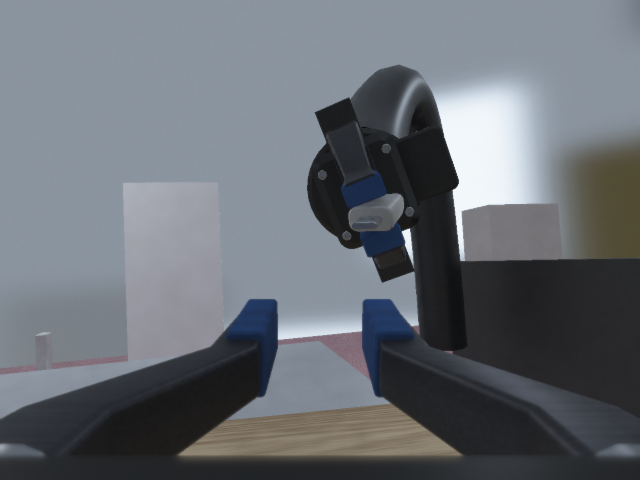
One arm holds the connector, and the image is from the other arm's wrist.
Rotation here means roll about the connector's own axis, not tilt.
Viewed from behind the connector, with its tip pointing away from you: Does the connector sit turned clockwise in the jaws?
no
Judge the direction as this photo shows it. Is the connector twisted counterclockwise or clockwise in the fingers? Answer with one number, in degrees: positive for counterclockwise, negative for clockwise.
-16
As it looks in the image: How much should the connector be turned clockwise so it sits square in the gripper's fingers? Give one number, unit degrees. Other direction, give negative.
-16
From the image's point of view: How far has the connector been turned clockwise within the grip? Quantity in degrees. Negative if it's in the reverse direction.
16
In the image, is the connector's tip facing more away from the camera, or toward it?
toward
